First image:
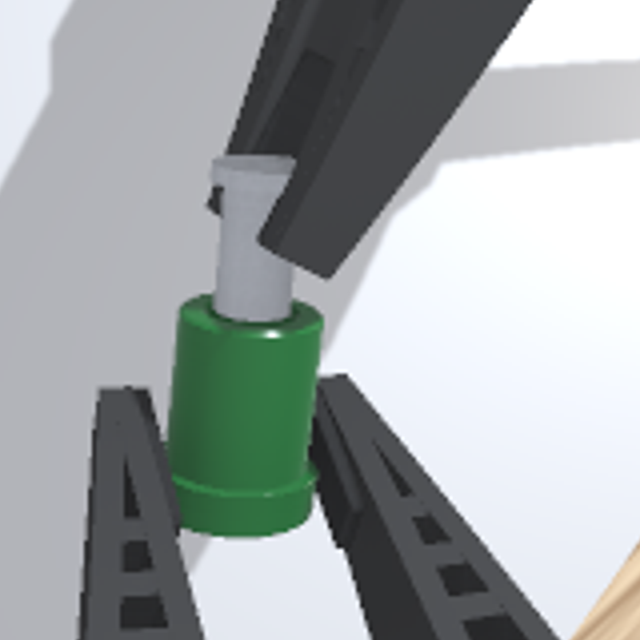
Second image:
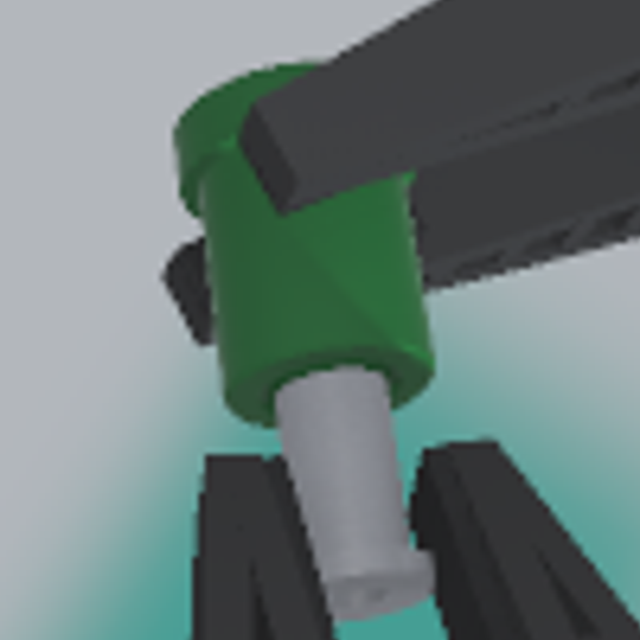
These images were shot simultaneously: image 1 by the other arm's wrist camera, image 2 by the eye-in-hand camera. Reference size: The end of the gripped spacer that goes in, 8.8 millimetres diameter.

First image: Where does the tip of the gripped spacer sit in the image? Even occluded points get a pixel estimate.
[251, 309]
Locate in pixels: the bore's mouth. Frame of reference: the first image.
[251, 311]
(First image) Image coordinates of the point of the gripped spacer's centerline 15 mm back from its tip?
[263, 181]
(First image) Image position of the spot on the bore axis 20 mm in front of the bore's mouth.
[266, 138]
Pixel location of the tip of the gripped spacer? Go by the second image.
[331, 392]
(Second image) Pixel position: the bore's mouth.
[330, 390]
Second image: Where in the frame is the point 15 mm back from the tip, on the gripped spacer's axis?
[355, 574]
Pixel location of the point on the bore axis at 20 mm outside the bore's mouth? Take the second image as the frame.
[362, 635]
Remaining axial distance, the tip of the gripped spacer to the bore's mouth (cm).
0.01 cm
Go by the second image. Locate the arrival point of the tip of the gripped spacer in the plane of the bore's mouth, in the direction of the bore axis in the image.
[330, 390]
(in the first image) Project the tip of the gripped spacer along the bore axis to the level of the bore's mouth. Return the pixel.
[251, 311]
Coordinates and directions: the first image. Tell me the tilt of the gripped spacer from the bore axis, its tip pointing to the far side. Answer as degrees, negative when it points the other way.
0.0
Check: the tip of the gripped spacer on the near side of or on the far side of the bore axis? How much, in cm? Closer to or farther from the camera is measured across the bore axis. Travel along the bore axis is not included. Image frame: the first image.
0.00 cm
